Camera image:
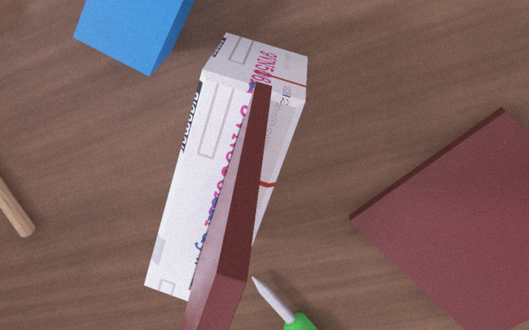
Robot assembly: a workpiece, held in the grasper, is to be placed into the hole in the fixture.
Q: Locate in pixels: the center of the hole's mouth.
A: (222, 212)
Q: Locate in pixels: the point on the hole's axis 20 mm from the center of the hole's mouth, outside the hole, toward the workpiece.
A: (211, 251)
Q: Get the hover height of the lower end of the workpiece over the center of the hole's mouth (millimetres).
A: 2.5 mm
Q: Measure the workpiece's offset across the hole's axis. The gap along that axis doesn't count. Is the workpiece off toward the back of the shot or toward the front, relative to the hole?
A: Toward the front
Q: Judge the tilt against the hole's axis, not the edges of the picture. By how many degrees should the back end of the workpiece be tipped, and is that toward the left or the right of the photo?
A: 2.1°, toward the left.
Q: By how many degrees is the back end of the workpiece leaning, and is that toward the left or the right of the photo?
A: 2.1°, toward the right.
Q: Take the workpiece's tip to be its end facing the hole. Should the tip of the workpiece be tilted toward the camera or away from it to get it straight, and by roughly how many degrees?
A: Away from the camera, 2.1°
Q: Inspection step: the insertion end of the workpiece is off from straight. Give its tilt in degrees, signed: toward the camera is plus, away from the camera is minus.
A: 2.1°
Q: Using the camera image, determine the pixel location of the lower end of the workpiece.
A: (231, 182)
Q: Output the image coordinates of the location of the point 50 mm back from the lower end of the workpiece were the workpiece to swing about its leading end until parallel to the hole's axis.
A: (197, 300)
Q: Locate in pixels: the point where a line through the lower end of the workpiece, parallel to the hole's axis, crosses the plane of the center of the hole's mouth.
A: (232, 178)
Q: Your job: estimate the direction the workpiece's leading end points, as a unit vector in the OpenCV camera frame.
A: [0.19, -0.40, 0.89]
